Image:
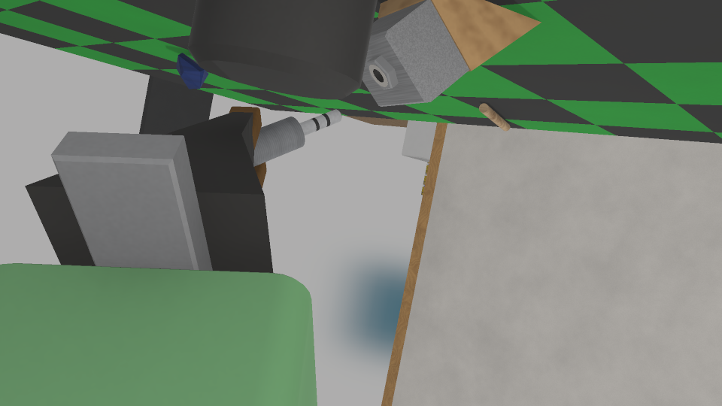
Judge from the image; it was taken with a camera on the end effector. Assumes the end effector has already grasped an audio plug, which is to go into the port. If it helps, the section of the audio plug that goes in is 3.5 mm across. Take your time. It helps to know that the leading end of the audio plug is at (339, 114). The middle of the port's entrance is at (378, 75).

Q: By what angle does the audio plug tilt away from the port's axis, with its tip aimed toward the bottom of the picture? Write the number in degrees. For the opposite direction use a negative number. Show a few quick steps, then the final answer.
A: Tip at (339, 114)
20 mm back along its center line: (276, 139)
If it were straight, that would be at (282, 159)
The difference has a component of 19.6 px toward the top of the picture
At about 3.91 px/mm, that's 19.6 / 3.91 = 5.0 mm
Its back end leans asin(5.0 / 20) = 14° that way, so its tip points toward the bottom of the picture
Answer: 14
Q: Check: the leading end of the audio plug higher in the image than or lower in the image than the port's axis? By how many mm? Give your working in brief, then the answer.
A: Tip at (339, 114), port at (378, 75)
Gap along the axis ≈ 15.0 mm
Pushed straight in, it lands at (379, 83)
Its miss has a component of 6.3 px toward the bottom of the picture
Scale that way ≈ 3.66 px/mm
Offset = 6.3 / 3.66 = 1.7 mm
Answer: 1.7 mm lower
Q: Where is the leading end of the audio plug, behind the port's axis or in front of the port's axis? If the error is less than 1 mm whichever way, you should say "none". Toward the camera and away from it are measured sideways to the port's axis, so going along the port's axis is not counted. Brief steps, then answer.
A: Tip at (339, 114), port at (378, 75)
Gap along the axis ≈ 15.0 mm
Pushed straight in, it lands at (379, 83)
Its miss has a component of 3.9 px away from the viewer
Scale that way ≈ 1.51 px/mm
Offset = 3.9 / 1.51 = 2.6 mm
Answer: Behind
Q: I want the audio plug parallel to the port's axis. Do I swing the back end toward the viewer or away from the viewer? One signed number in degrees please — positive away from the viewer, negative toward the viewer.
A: 12
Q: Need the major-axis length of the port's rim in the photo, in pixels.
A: 16
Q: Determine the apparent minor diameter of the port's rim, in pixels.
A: 7
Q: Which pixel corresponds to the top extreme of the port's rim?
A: (373, 69)
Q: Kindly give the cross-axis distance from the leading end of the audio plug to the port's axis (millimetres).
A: 3.1
